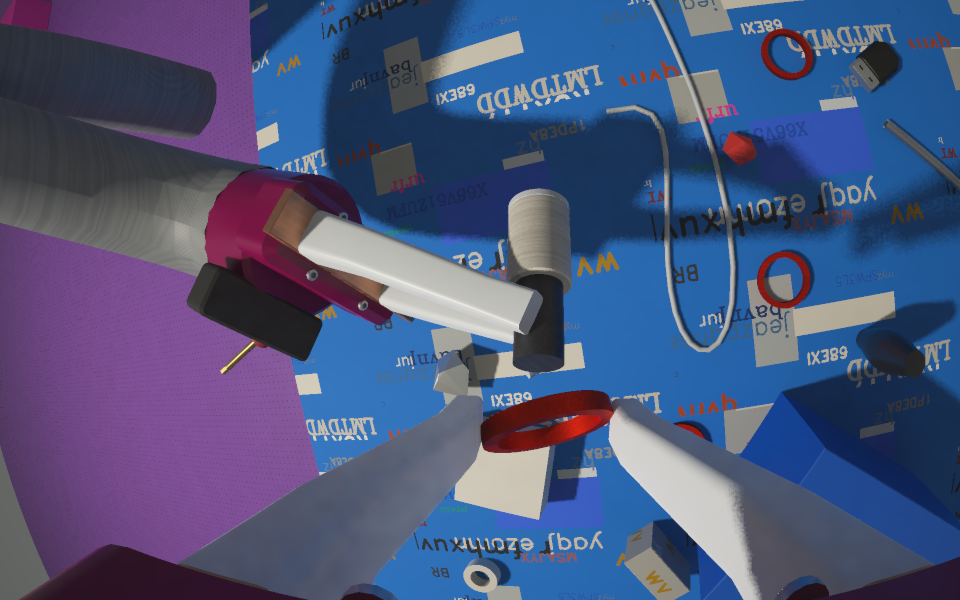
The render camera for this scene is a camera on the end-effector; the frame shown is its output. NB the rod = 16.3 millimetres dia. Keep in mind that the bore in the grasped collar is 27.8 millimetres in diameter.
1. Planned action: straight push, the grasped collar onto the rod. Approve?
No. Swing the grasped collar's back end 15° left, pivoting on its leading end. Move the grasped collar 19.4 mm farther from the camera. Then guide it straight on.

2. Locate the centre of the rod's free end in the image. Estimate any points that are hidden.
(538, 363)

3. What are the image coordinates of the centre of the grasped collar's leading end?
(544, 415)

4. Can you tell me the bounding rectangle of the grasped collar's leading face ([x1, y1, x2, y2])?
[479, 389, 608, 435]

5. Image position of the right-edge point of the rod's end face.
(564, 363)

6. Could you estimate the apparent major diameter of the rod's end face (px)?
52 px

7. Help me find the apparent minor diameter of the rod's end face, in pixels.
18 px

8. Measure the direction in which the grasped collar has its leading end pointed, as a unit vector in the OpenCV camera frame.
[-0.19, -0.85, 0.48]

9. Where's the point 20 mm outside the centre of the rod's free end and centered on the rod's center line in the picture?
(537, 426)

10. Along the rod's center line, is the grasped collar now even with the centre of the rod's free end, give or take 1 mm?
No

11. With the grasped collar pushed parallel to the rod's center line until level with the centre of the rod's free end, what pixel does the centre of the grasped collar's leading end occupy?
(545, 339)

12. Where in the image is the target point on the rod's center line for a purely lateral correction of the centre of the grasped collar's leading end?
(537, 431)
